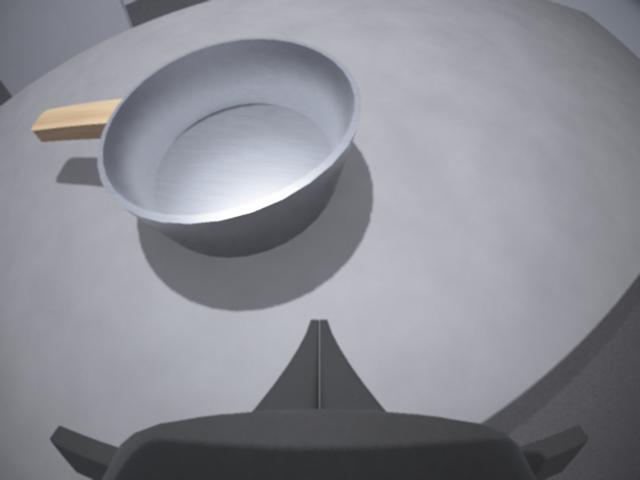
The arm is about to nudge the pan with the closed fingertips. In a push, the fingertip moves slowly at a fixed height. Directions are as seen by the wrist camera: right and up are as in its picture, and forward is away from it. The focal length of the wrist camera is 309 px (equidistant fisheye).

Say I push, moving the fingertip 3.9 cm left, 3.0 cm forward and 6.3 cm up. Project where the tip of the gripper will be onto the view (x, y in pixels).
[236, 181]

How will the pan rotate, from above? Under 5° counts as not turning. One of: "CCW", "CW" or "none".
none

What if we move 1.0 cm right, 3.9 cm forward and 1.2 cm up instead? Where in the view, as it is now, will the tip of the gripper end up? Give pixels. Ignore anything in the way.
[339, 287]

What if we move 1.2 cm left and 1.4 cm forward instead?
[290, 324]

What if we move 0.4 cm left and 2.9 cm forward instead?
[309, 316]

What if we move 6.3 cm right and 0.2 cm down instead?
[472, 330]

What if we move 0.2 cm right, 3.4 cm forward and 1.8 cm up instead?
[323, 277]

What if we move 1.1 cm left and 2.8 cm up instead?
[289, 260]
